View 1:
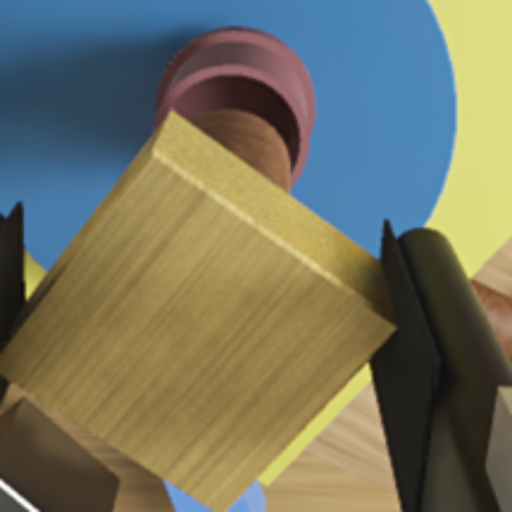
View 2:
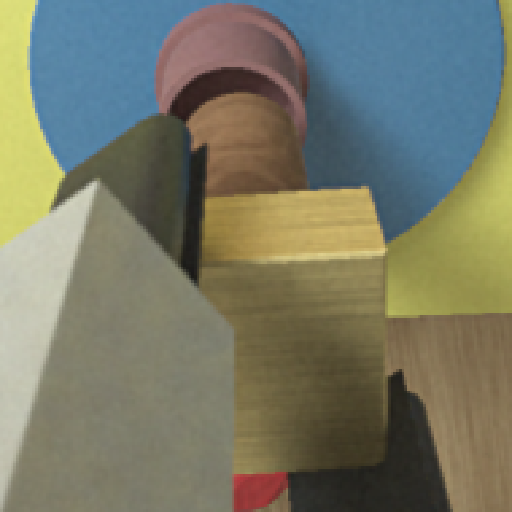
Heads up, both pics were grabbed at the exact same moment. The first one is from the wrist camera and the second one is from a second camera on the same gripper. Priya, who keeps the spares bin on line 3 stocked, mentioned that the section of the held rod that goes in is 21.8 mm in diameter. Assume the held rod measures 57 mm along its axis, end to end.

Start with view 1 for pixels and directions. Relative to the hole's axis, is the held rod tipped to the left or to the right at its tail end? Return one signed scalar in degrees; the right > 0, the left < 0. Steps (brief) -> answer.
Tip at (227, 169)
50 mm back along its center line: (196, 317)
If it were straight, that would be at (206, 317)
The difference has a component of 9.8 px to the left
At about 8.49 px/mm, that's 9.8 / 8.49 = 1.2 mm
Its tail end leans asin(1.2 / 50) = 1° that way, so its tip points to the right
Final answer: -1

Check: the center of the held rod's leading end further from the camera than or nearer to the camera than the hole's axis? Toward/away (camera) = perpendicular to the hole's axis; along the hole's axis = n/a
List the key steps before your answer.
View 1: tip at (227, 169), hole at (231, 141)
View 2: tip at (240, 147), hole at (231, 127)
Let g be the gap along the axis, d the offset away from view 1's camera, and s the offset to the right in view 1
s ≈ 0.1 mm
In view 1 it looks 4.9 mm out along the axis: 0.32 g + 0.95 d = 4.9
In view 2 it looks 3.5 mm out along the axis: 0.45 g - 0.47 d - 0.76 s = 3.5
Solving: g = 9.9 mm, d = 1.8 mm
Final answer: Further

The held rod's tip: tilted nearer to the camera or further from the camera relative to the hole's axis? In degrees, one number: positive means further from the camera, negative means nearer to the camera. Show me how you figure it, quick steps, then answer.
If it were straight, the held rod would be seen about 21° from end-on
It's seen about 21° from end-on
Its tail end leans 21 - 21 = 0°
Final answer: 0

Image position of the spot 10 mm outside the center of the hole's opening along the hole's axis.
(228, 159)

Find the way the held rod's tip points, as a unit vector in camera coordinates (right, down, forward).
[0.05, -0.31, 0.95]

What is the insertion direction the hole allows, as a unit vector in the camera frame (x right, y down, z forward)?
[0.02, -0.31, 0.95]

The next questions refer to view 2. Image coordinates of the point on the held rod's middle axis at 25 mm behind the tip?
(245, 226)

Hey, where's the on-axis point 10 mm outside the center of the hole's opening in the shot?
(232, 153)

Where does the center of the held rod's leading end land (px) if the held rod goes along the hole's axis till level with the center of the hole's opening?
(239, 123)

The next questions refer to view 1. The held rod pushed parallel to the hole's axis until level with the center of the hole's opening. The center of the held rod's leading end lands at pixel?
(230, 150)

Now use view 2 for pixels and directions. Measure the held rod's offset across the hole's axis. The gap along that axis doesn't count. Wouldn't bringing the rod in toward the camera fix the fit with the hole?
No
